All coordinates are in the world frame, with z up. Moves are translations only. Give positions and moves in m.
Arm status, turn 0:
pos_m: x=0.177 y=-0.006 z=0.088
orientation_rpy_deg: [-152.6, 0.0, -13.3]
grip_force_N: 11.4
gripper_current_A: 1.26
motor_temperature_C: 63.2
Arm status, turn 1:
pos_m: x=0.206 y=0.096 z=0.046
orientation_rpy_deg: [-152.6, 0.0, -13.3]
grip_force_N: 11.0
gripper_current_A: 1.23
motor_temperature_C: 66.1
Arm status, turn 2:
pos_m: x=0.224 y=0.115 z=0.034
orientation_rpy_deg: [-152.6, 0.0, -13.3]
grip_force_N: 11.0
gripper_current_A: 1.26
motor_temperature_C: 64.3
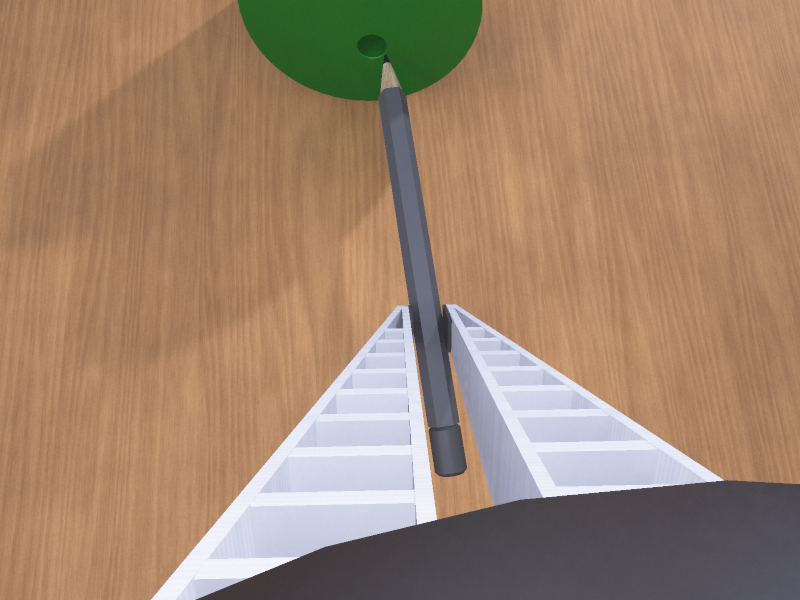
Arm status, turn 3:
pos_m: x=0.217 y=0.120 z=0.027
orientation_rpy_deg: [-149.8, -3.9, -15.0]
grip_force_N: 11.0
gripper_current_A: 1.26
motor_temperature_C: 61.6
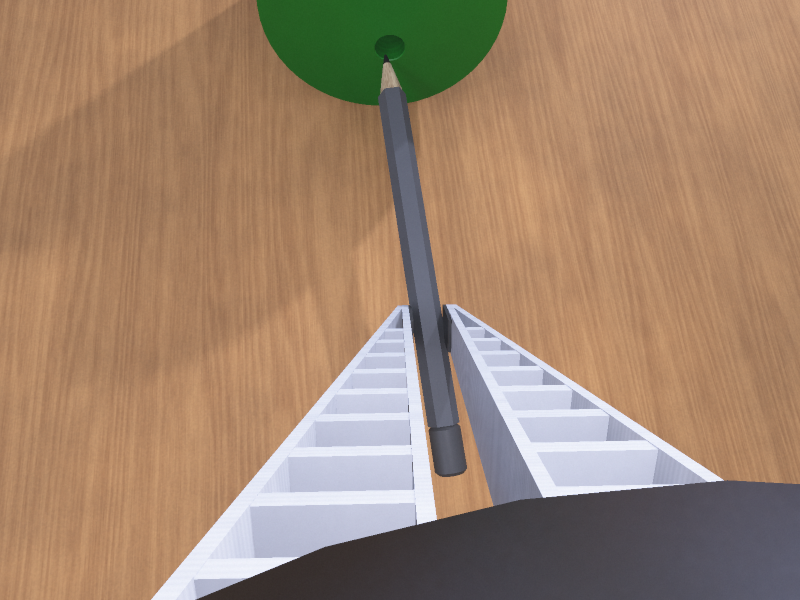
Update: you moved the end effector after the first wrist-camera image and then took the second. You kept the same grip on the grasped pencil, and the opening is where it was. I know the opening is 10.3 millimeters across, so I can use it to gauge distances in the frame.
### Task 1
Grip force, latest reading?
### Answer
11.0 N
